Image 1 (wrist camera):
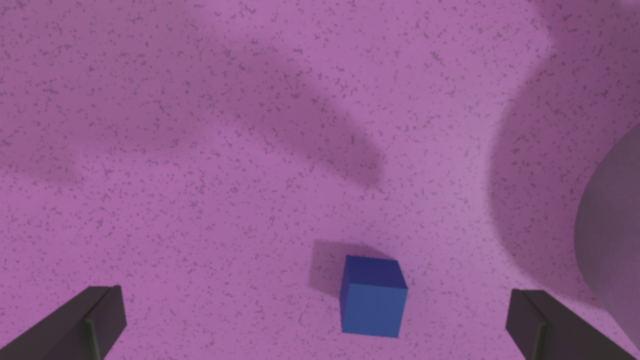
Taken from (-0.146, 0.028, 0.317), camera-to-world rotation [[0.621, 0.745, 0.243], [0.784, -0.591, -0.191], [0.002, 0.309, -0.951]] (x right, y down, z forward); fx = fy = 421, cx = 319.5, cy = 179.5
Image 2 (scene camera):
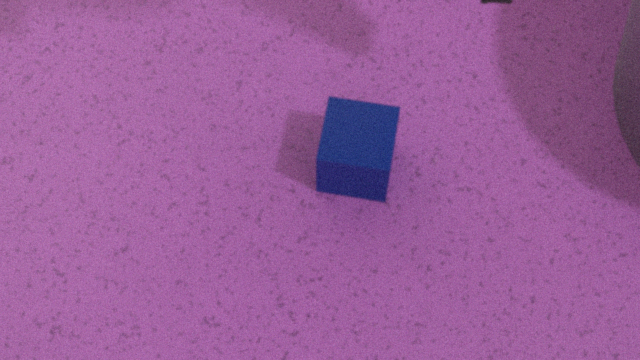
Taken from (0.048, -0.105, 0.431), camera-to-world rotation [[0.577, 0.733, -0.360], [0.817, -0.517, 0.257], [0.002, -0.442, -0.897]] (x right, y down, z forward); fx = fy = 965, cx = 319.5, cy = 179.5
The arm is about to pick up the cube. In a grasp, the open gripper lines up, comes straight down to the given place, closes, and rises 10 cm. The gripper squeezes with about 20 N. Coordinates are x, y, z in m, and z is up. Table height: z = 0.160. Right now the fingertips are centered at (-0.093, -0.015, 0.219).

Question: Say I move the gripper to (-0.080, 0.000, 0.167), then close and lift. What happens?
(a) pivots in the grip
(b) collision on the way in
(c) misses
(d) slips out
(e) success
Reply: c

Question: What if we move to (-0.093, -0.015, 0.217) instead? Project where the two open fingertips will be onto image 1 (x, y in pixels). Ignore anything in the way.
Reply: (127, 301) and (505, 304)

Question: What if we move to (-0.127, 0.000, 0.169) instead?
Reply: (144, 135) and (434, 138)
